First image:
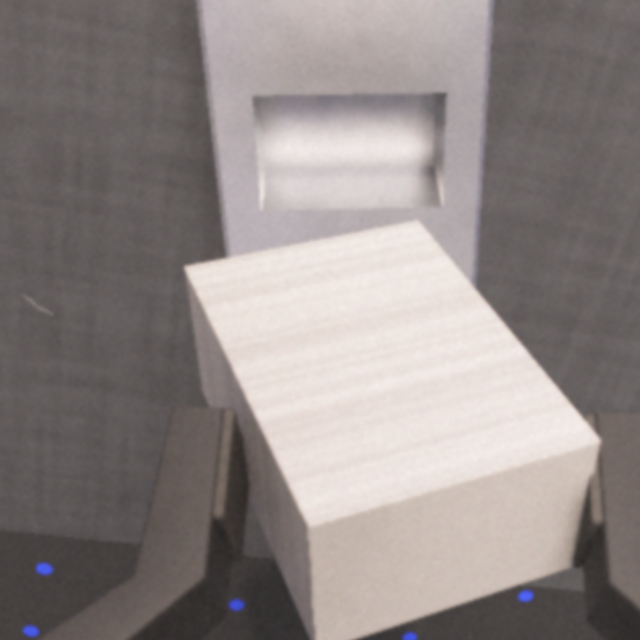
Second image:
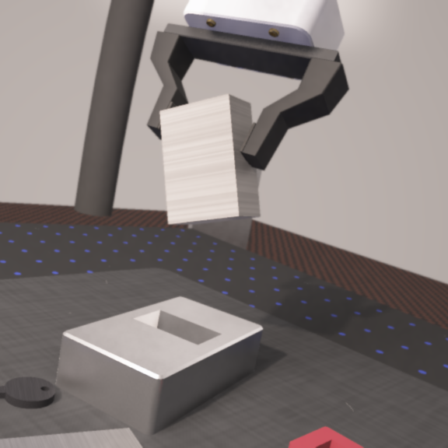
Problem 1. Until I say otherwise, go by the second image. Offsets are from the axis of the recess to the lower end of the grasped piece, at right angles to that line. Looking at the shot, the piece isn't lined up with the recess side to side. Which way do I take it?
Left
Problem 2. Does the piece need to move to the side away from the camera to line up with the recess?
Yes
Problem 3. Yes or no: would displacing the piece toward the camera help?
No
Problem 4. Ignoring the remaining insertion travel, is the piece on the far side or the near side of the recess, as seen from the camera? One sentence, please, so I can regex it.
It is on the near side.
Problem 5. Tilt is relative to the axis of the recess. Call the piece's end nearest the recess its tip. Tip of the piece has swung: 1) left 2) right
2
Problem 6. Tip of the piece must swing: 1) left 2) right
1
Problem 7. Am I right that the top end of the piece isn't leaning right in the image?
Yes
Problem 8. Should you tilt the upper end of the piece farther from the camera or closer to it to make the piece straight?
closer
